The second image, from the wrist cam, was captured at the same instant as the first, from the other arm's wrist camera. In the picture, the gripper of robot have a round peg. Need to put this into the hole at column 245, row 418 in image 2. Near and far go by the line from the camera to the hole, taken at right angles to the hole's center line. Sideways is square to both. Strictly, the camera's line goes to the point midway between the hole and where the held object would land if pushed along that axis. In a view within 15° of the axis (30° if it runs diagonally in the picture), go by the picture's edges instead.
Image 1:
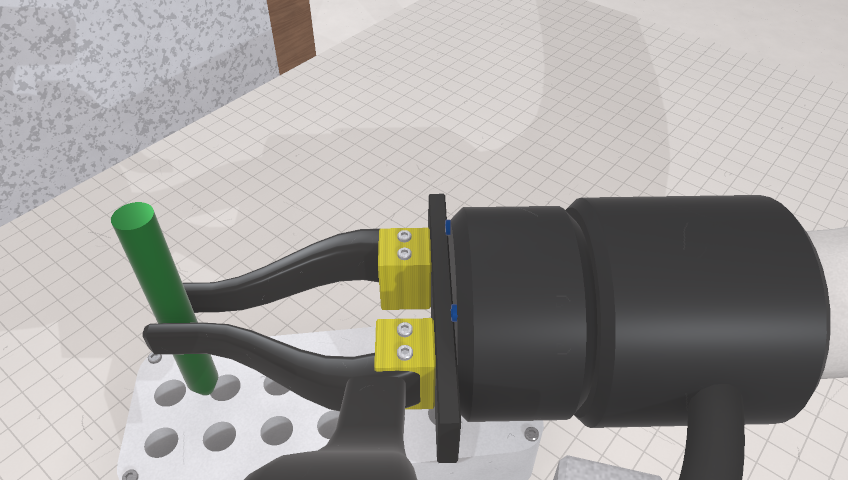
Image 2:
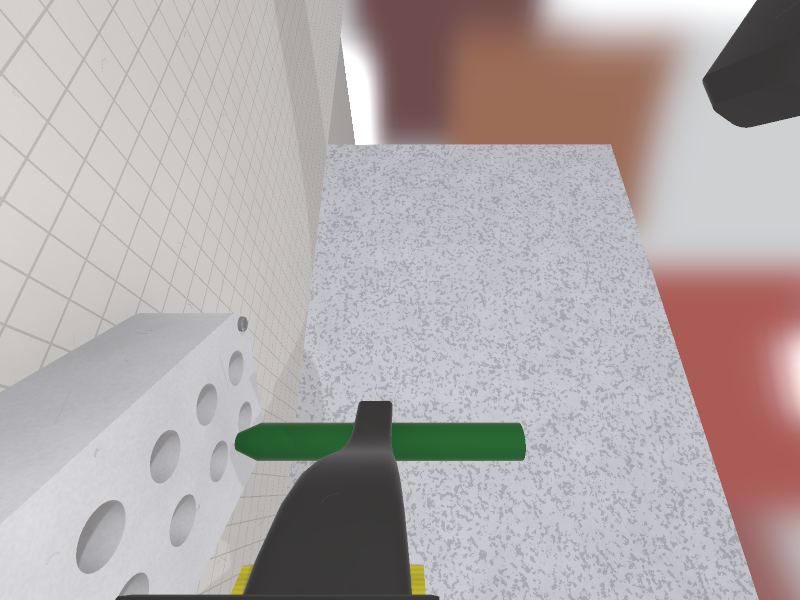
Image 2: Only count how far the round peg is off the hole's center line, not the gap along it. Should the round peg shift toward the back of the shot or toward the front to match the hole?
Toward the back
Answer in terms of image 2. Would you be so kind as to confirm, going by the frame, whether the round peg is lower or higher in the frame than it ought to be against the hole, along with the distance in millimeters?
Lower, 7 mm
